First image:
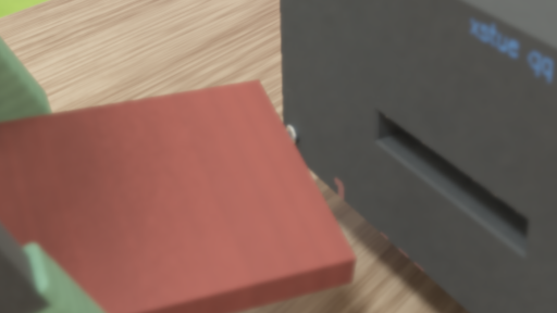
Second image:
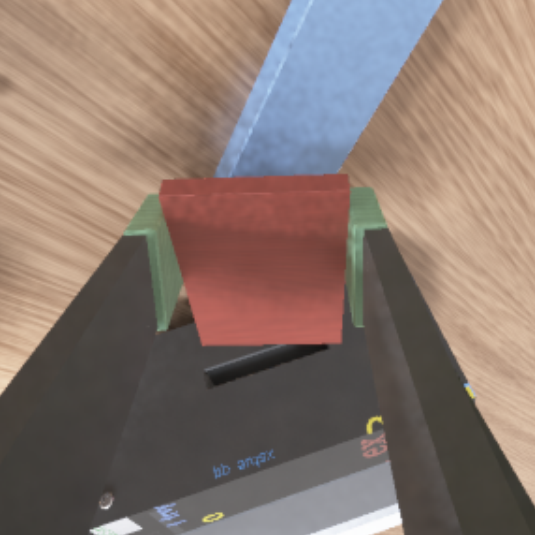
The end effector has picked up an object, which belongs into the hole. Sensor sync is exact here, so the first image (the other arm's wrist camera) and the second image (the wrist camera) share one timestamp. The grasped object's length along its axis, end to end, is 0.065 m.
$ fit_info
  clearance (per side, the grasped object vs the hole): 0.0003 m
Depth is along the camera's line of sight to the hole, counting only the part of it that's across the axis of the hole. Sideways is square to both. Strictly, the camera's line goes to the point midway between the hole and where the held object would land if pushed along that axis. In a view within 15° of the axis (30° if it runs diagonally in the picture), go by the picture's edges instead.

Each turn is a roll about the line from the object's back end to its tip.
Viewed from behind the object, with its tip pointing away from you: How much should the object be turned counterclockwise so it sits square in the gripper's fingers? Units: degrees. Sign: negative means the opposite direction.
0

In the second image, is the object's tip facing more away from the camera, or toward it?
Away
